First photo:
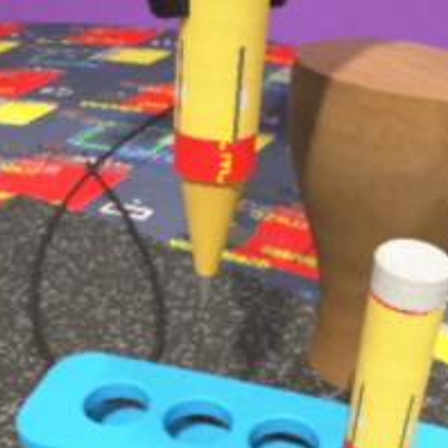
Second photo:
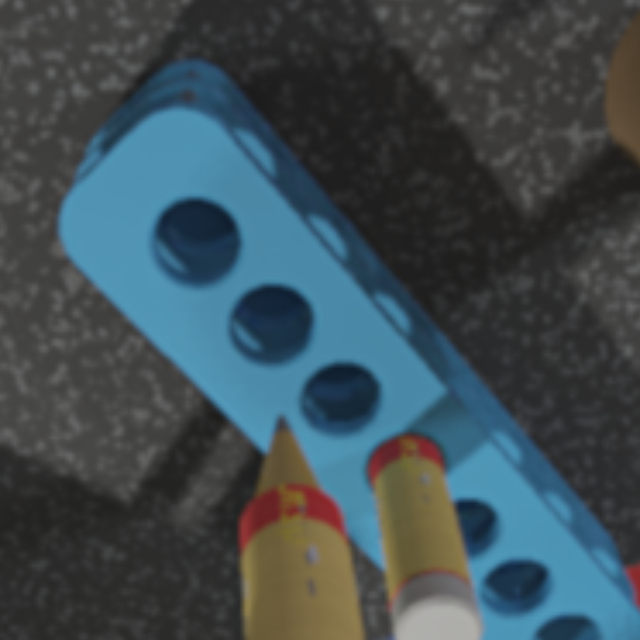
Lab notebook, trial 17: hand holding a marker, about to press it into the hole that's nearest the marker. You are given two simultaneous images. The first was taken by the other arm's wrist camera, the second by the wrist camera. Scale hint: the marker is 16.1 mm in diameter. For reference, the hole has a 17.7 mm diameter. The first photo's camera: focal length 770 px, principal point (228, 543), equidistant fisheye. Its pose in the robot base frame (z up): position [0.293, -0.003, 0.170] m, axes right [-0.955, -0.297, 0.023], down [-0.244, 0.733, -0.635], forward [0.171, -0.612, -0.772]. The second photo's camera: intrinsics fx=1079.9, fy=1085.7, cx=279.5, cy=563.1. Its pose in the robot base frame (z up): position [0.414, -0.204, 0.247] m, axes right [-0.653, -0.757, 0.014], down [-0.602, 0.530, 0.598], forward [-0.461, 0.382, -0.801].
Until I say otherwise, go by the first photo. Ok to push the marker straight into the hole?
Not yet. Swing the marker's rear end 2.5° left, pivoting on its leading end. Shift the marker 1.7 mm left and 0.7 mm away from the camera. Then push it straight in.
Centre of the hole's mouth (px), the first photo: (197, 419)
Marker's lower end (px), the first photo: (204, 301)
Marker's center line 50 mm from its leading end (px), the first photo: (218, 88)
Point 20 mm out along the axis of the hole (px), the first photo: (197, 356)
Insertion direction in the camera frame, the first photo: [-0.02, 0.63, 0.77]
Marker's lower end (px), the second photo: (281, 418)
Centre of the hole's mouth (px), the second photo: (273, 325)
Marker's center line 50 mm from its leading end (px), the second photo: (299, 596)
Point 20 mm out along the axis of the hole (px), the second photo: (274, 370)
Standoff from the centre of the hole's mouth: 36.1 mm
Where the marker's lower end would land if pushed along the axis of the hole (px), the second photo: (278, 332)
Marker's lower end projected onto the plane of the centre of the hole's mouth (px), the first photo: (204, 420)
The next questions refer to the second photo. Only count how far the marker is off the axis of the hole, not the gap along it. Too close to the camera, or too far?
Too far.
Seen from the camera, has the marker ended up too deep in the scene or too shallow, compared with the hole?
Too deep
